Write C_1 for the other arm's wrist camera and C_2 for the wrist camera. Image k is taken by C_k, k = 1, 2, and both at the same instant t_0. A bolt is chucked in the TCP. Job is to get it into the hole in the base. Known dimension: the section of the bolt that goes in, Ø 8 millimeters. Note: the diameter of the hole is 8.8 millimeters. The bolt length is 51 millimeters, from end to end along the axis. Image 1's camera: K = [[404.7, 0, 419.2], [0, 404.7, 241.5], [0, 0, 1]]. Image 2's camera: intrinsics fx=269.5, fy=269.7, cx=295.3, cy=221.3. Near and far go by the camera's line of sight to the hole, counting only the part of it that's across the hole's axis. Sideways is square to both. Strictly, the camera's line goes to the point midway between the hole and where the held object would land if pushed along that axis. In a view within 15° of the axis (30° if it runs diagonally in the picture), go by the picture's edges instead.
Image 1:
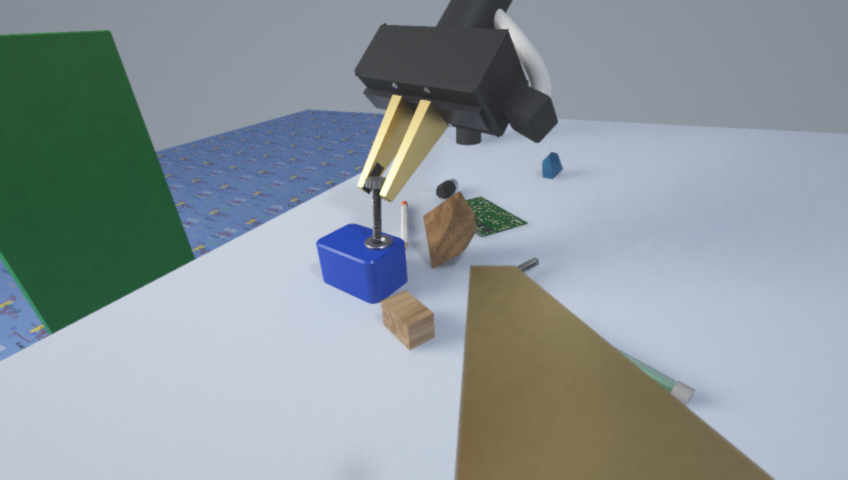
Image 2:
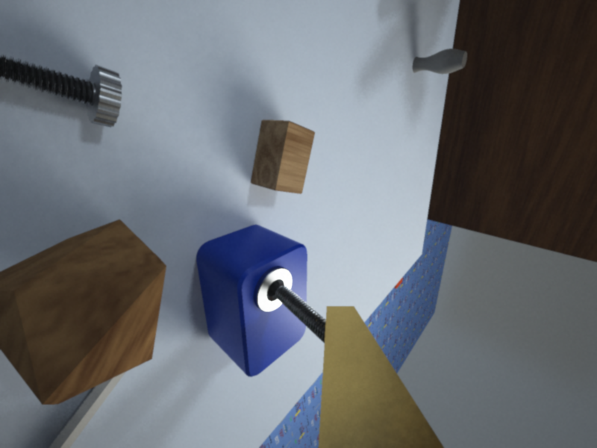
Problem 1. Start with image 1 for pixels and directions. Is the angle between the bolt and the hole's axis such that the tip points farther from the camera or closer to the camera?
closer

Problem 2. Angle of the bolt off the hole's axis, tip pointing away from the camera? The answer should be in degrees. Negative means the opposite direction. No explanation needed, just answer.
-7

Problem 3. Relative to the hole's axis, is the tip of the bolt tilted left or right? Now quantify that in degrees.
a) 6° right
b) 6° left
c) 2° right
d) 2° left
b

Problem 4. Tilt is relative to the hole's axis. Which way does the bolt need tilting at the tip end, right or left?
Right

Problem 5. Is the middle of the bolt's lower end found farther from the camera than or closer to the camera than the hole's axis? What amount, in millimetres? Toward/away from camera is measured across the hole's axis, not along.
1 mm closer

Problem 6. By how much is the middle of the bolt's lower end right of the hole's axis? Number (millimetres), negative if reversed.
-1
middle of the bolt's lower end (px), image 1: (377, 238)
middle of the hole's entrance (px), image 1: (378, 240)
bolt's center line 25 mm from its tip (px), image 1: (377, 209)
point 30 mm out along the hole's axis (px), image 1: (374, 208)
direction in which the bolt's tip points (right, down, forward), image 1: [-0.03, 0.93, 0.36]
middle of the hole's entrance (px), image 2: (275, 290)
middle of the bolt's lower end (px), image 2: (281, 291)
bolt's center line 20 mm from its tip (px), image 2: (306, 314)
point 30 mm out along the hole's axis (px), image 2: (321, 319)
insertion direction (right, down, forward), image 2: [-0.72, -0.27, 0.64]
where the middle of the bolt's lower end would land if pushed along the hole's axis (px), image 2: (277, 289)
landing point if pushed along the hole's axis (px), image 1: (377, 241)

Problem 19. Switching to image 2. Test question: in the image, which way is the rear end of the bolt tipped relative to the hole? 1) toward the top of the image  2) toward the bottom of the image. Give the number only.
2

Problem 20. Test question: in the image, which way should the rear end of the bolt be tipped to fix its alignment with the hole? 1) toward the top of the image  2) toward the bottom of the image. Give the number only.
1
